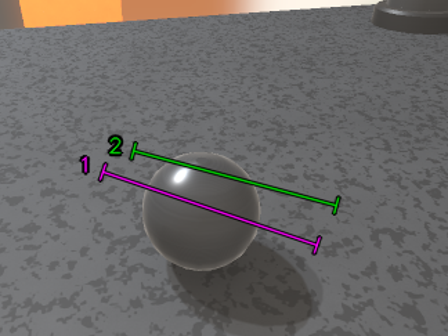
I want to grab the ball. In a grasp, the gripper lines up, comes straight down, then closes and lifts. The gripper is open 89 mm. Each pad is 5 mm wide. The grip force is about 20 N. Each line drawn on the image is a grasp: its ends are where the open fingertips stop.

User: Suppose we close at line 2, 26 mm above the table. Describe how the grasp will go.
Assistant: A finger catches its edge, and pushes it aside.
